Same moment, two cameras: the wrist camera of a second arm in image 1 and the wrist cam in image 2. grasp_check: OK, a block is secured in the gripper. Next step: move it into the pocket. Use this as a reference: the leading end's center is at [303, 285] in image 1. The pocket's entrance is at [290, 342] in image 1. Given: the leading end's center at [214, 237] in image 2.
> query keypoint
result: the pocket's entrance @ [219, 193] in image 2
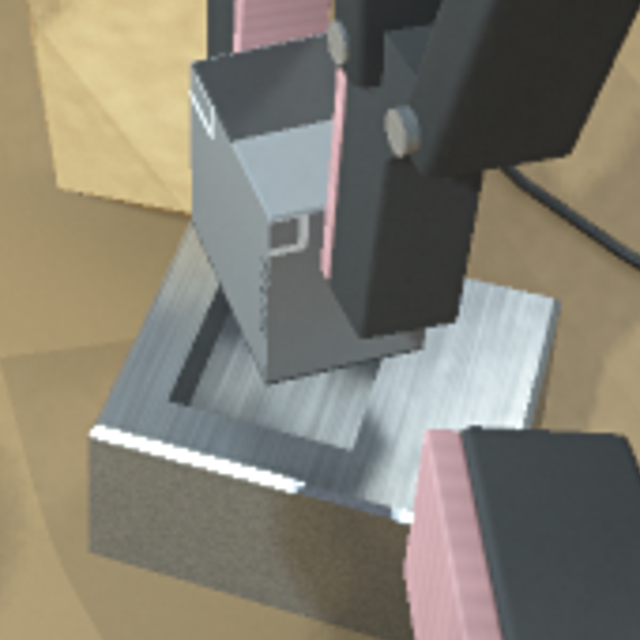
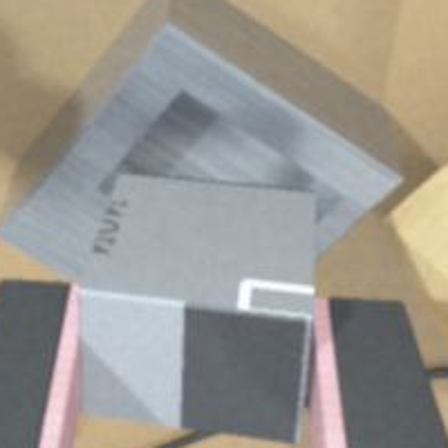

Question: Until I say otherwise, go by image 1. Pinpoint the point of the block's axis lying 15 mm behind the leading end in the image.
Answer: [306, 199]
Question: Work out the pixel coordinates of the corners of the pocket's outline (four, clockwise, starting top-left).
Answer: [235, 246], [407, 286], [351, 450], [167, 401]
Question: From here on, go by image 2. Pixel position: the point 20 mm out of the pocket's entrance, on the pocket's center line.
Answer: [217, 280]
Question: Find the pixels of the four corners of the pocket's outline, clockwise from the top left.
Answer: [181, 89], [345, 196], [252, 286], [95, 189]
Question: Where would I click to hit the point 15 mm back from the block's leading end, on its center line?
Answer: [202, 301]
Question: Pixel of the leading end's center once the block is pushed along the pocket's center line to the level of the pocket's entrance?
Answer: [215, 197]
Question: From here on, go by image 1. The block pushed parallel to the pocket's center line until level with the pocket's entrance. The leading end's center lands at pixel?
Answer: [298, 344]
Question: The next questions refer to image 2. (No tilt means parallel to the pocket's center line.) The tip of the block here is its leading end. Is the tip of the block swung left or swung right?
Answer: It's swung right.
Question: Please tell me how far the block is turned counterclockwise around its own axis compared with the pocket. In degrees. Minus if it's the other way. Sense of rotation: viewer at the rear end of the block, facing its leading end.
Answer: 35
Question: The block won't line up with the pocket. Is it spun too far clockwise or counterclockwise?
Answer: It's spun 35° too far counterclockwise.
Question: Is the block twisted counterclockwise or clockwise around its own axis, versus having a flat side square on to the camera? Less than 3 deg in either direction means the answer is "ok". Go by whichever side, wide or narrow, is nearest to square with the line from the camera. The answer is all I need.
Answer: counterclockwise
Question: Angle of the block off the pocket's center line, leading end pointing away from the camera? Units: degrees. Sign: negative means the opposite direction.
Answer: 4
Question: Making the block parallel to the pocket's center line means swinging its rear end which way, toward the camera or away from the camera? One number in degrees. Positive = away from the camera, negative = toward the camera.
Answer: 4
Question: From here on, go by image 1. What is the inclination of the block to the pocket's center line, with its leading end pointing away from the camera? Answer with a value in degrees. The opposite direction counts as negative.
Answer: 6
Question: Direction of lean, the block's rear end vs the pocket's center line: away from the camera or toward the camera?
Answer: toward
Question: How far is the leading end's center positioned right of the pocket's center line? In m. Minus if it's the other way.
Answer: 0.0010
